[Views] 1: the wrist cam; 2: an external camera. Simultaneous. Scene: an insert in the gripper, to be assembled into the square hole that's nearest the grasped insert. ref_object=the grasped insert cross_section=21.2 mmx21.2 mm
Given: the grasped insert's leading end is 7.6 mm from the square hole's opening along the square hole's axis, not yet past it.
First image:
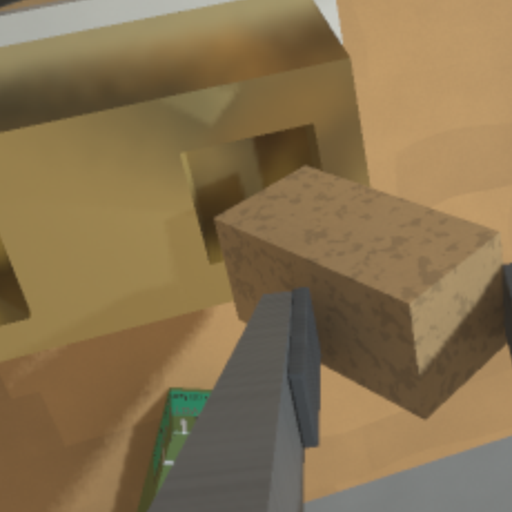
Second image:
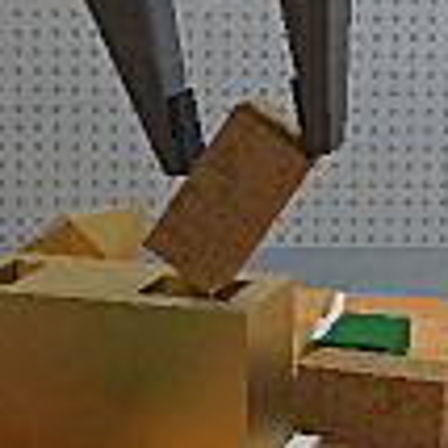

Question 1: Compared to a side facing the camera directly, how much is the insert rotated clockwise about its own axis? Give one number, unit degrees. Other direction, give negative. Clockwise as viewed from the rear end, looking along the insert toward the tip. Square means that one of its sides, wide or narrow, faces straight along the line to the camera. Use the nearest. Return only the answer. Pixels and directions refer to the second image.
9
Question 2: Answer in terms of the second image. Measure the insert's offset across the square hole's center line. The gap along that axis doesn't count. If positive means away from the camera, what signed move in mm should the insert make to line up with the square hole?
+5 mm
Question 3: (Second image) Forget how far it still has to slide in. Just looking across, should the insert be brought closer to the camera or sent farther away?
farther away
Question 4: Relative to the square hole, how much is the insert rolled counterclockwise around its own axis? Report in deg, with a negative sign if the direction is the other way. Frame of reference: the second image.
-1
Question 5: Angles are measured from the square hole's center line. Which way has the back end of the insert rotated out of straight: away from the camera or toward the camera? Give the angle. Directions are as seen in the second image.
Toward the camera, 10°
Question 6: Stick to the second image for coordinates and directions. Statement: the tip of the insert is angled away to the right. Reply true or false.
false
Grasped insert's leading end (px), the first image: (272, 241)
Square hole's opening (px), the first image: (260, 195)
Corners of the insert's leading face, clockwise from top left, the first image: (213, 218), (305, 165), (323, 262), (238, 319)
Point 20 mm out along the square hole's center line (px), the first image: (276, 253)
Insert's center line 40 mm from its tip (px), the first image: (445, 316)
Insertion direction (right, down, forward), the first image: [-0.27, -0.44, 0.86]
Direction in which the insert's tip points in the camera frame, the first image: [-0.75, -0.22, 0.63]
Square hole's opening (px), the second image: (194, 287)
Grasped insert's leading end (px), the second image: (188, 262)
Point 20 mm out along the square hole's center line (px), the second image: (195, 210)
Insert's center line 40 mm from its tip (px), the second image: (274, 137)
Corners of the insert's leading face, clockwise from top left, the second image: (141, 244), (169, 230), (233, 280), (208, 295)
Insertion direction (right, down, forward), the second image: [-0.03, 0.96, 0.29]
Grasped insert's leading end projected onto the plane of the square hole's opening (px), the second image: (188, 291)
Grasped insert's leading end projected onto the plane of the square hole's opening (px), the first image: (266, 220)
